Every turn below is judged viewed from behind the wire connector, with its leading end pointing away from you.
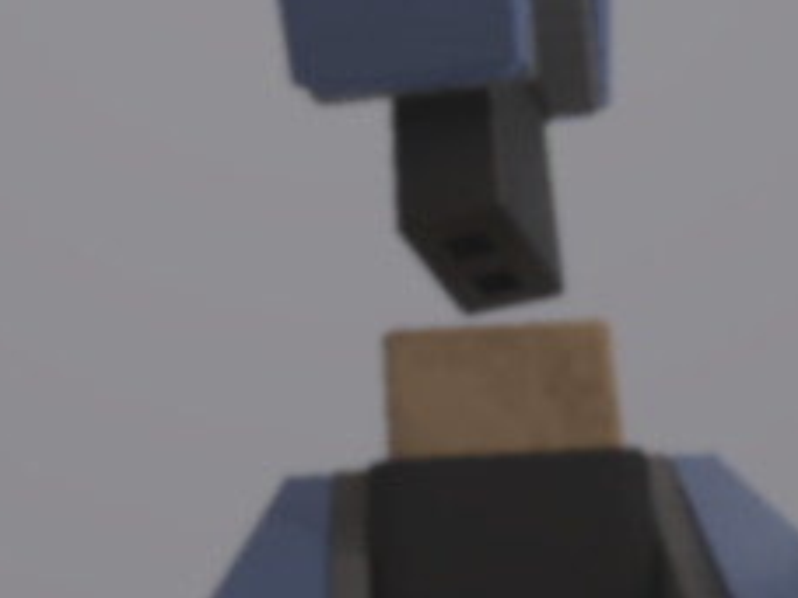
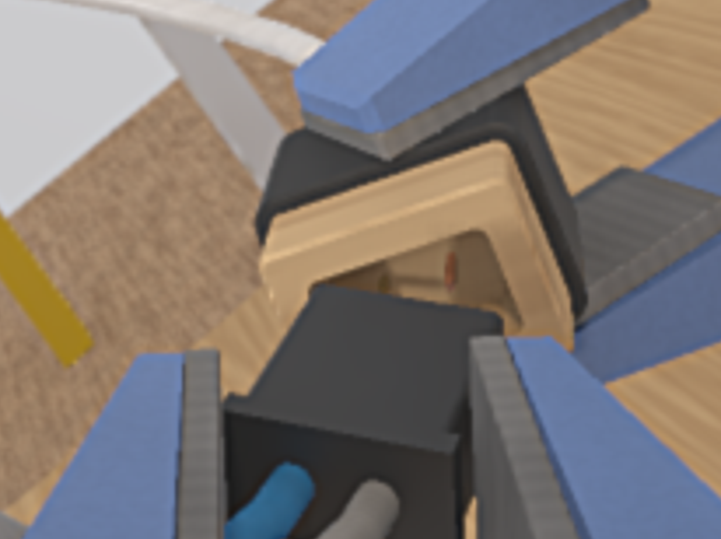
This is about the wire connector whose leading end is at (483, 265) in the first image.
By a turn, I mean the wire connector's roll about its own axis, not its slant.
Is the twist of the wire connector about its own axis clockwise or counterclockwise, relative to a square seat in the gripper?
Counterclockwise
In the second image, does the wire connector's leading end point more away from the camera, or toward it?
Away
